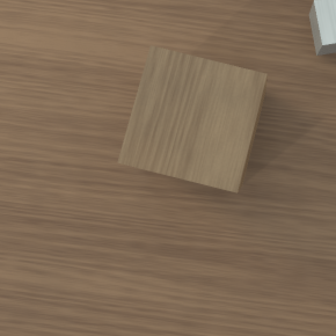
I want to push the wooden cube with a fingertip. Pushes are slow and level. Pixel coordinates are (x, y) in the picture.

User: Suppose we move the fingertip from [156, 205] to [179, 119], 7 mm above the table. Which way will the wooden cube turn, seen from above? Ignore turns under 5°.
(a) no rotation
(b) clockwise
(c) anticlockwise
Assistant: b
